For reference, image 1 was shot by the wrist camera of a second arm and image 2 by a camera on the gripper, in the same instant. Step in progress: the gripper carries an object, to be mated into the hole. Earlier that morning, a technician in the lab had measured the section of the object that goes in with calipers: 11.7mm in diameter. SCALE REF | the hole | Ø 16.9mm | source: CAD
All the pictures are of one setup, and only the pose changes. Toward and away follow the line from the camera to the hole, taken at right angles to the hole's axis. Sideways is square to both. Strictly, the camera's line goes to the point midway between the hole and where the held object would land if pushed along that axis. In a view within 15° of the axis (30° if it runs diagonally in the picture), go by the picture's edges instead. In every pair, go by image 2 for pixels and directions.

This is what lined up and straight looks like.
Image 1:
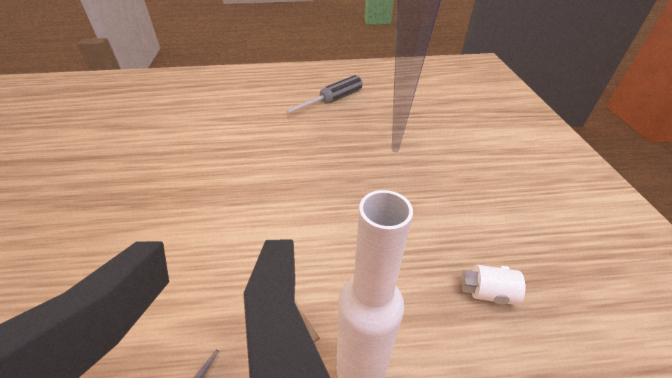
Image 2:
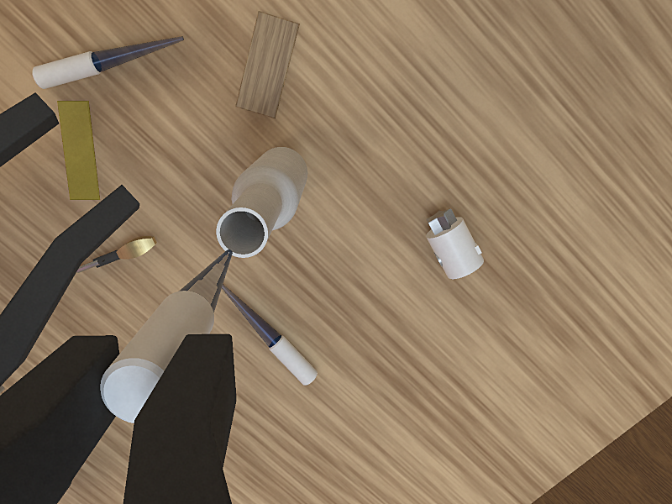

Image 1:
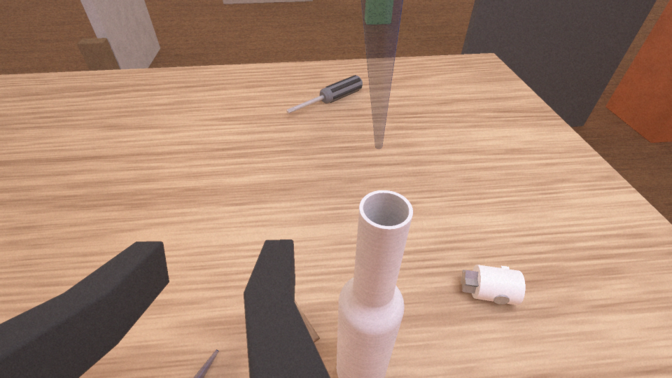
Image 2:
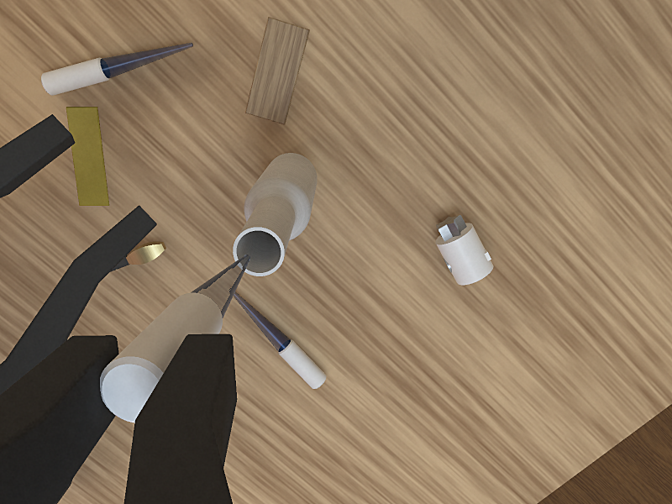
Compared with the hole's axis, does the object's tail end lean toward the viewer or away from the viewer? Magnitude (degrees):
0 deg

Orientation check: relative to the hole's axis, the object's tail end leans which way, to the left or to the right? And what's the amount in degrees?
5 deg left

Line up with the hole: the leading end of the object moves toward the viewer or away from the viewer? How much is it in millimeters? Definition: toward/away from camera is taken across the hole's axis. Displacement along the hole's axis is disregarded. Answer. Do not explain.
5 mm away

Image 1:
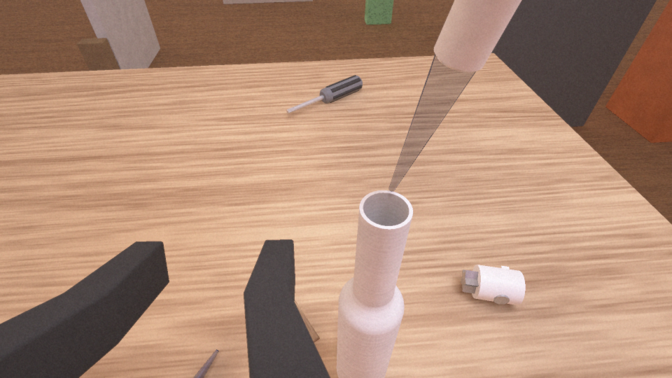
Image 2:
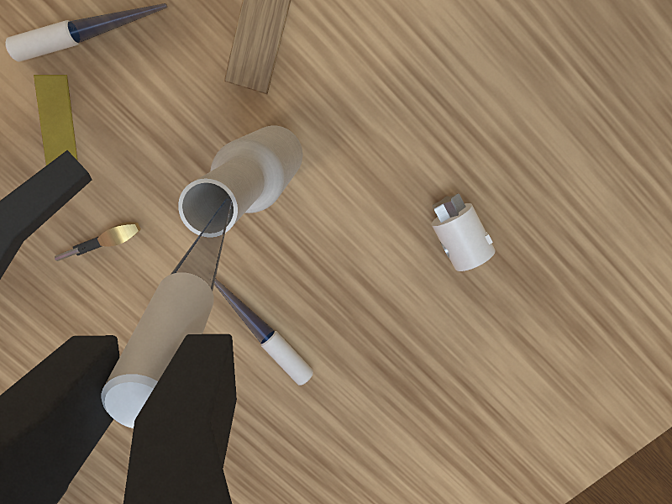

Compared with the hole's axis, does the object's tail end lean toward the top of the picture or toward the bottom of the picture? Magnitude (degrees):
13 deg down

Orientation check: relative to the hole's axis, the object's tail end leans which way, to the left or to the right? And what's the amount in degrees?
1 deg right

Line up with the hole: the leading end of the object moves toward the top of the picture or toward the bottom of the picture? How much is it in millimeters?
3 mm down

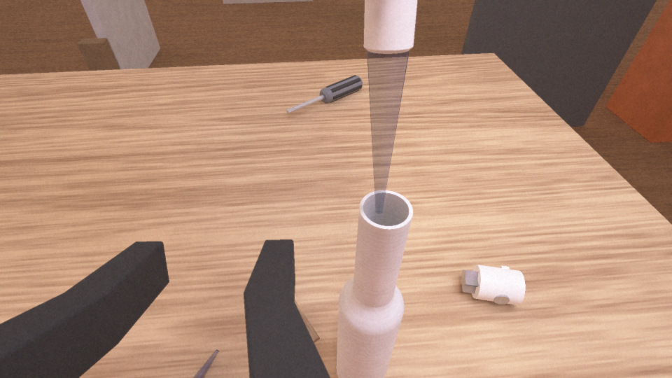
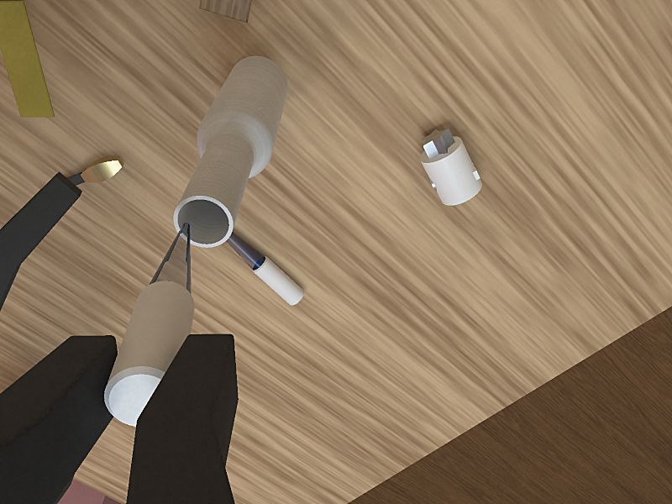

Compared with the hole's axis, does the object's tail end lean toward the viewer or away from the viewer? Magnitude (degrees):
12 deg toward

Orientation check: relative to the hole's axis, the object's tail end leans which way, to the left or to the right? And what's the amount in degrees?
4 deg right

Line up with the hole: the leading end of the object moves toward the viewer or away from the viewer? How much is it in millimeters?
2 mm toward

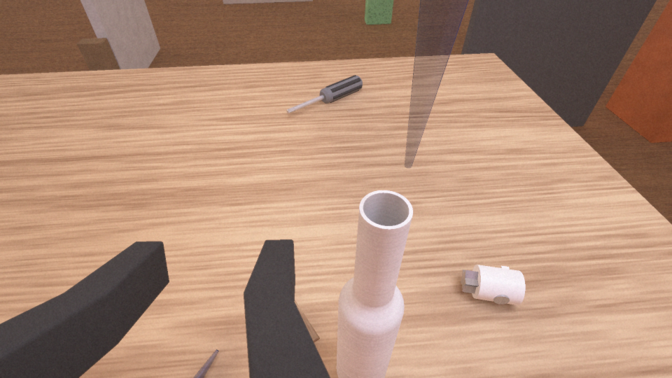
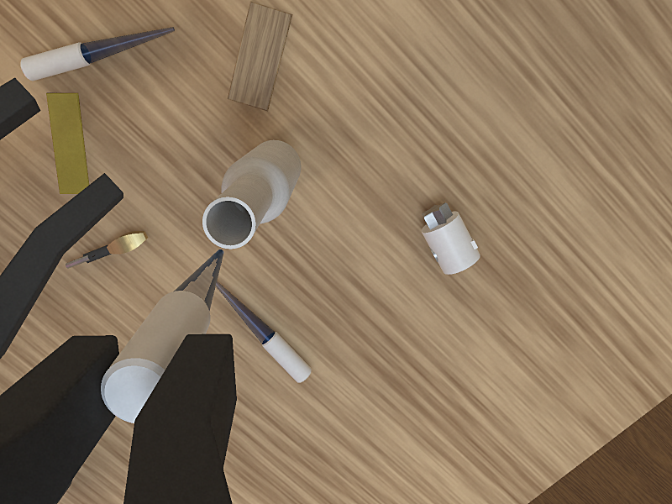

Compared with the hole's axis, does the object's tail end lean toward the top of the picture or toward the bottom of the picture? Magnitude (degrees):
0 deg

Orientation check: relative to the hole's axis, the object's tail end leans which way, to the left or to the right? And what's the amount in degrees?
2 deg right

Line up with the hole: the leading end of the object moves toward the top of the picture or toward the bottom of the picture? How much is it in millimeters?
5 mm up
